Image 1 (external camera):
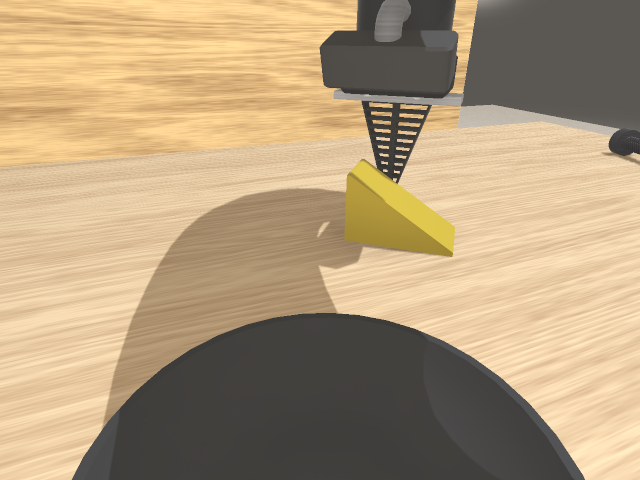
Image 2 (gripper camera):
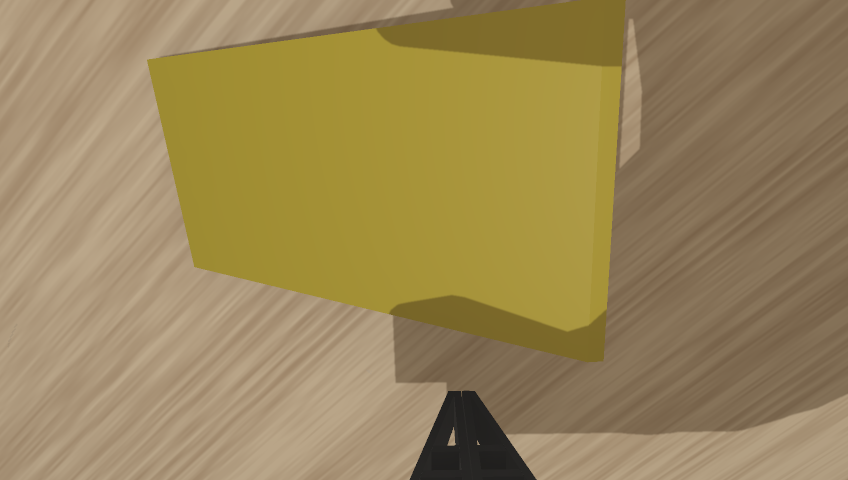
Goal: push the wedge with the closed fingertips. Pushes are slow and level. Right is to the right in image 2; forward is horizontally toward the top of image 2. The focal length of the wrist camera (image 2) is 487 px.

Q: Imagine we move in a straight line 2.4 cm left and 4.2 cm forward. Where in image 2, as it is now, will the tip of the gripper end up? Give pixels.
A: (342, 224)

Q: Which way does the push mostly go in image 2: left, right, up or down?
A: up

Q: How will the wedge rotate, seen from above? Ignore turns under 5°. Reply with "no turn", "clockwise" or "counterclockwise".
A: clockwise

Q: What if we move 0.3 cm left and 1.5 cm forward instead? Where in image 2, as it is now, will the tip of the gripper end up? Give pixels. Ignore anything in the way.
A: (451, 347)

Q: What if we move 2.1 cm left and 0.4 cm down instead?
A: (370, 394)
